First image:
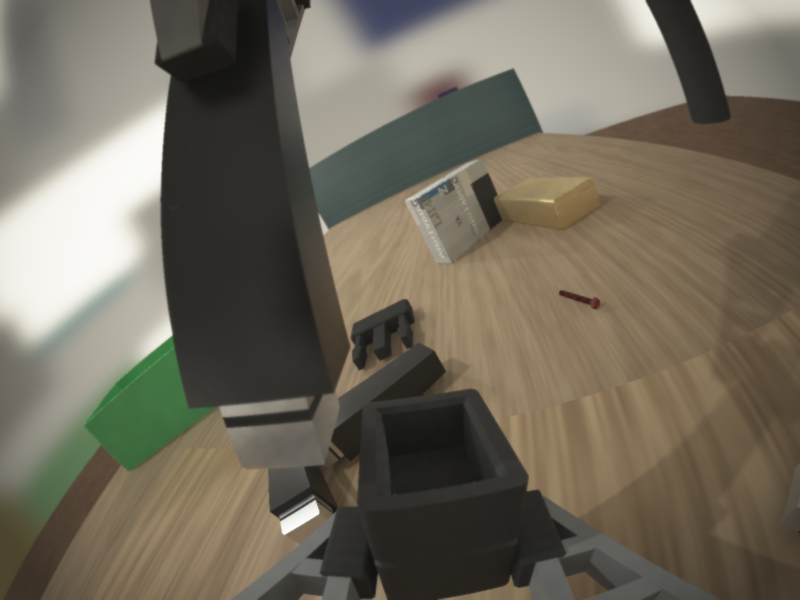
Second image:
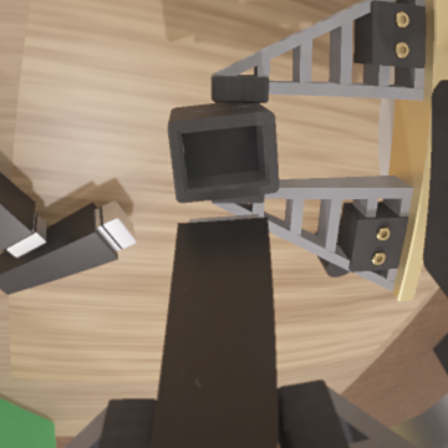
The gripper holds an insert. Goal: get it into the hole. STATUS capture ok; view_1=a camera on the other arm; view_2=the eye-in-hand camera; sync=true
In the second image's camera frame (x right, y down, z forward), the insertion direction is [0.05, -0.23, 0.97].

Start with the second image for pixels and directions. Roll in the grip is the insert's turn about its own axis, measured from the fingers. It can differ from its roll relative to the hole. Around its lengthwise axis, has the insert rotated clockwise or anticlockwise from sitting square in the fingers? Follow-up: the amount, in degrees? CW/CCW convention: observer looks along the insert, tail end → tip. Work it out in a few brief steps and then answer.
Across its tip, its midline runs from (193, 238) to (257, 233)
Square in the fingers, that would run from (193, 237) to (257, 233)
So it's rolled about 0°
Answer: 0°
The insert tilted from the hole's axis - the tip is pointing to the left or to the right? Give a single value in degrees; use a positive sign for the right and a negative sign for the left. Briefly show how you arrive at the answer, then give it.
Tip at (225, 236)
50 mm back along its center line: (220, 409)
If it were straight, that would be at (257, 393)
The difference has a component of 40.7 px to the left
At about 7.59 px/mm, that's 40.7 / 7.59 = 5.4 mm
Its tail end leans asin(5.4 / 50) = 6° that way, so its tip points to the right
Answer: 6
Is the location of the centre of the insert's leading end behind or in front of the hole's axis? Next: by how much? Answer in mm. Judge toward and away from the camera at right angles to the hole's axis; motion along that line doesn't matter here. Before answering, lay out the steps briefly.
The second image: tip at (225, 236), hole at (225, 158)
The first image: tip at (297, 438), hole at (430, 437)
Let g be the gap along the axis, d the offset away from the second image's camera, and s the offset to the right in the second image
s ≈ -4.7 mm
In the second image it looks 17.1 mm out along the axis: 0.27 g + 0.96 d + 0.09 s = 17.1
In the first image it looks 0.7 mm out along the axis: 0.8 g - 0.16 d - 0.57 s = 0.7
Solving: g = 1.1 mm, d = 17.9 mm
Answer: Behind, 17.9 mm
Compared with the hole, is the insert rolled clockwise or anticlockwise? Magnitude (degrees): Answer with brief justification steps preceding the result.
Across its tip, its midline runs from (193, 238) to (257, 233)
Matched to the hole, that would run from (193, 238) to (257, 233)
So it's rolled about 0°
Answer: 0°
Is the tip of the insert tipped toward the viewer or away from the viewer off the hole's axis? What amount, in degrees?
Toward, 2°
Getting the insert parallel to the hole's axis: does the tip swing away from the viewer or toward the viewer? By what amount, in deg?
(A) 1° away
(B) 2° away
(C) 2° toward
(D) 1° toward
B
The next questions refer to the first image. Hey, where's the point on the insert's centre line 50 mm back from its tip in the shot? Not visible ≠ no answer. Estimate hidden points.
(237, 88)
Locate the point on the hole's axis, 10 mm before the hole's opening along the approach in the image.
(425, 372)
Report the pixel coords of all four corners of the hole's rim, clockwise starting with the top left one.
(381, 410), (462, 398), (498, 471), (384, 490)
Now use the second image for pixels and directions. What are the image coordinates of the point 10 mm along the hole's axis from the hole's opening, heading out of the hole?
(229, 170)
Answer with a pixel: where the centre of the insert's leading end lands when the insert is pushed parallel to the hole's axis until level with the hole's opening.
(225, 234)
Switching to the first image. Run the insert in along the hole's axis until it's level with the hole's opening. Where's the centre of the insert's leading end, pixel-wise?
(299, 444)
